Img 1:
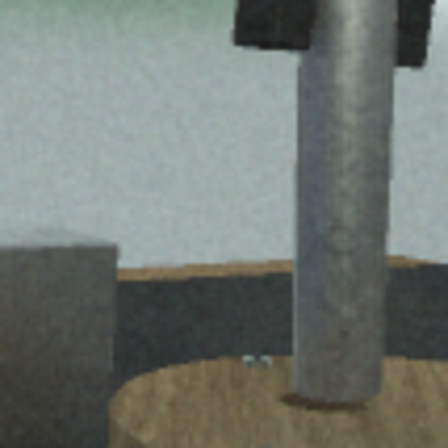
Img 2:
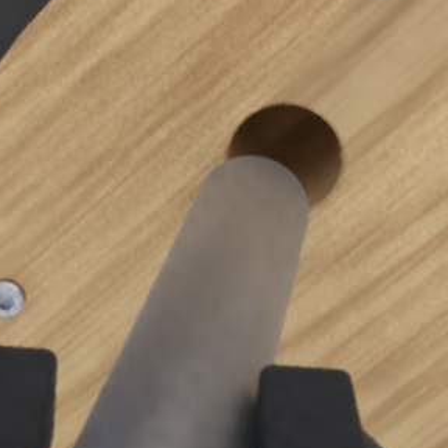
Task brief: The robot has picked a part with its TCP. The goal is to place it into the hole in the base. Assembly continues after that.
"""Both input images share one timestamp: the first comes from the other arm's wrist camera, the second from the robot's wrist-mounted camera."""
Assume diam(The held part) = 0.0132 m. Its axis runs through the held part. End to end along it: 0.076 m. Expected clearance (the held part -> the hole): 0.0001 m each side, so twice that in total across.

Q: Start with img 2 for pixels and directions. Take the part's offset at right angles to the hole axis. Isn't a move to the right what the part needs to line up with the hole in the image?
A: Yes
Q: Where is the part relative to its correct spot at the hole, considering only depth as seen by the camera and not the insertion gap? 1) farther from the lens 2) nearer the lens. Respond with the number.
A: 1
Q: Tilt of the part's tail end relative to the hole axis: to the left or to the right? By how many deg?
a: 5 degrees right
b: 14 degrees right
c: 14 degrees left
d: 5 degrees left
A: d
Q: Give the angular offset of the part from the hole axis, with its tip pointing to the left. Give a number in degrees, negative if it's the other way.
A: -5
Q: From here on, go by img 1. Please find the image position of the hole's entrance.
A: [323, 400]
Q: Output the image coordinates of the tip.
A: [336, 394]
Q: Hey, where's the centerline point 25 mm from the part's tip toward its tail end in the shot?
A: [341, 227]
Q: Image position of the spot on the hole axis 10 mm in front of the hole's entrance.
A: [329, 336]
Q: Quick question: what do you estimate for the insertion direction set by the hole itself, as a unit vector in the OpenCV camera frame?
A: [-0.04, 0.97, 0.23]
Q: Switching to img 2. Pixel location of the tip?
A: [253, 206]
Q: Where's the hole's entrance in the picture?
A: [284, 160]
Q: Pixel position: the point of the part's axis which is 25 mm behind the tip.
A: [221, 295]
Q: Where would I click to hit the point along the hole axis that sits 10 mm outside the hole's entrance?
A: [283, 189]
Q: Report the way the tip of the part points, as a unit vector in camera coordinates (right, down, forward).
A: [0.16, -0.24, 0.96]
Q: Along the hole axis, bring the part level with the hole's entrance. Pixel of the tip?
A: [254, 199]
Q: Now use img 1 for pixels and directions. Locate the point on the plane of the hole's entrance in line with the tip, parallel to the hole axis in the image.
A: [334, 410]
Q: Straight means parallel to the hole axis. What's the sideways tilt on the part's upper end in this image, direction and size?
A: Left, 3°
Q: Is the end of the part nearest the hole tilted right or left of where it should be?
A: right
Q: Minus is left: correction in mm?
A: -1.8 mm
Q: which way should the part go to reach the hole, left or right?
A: left
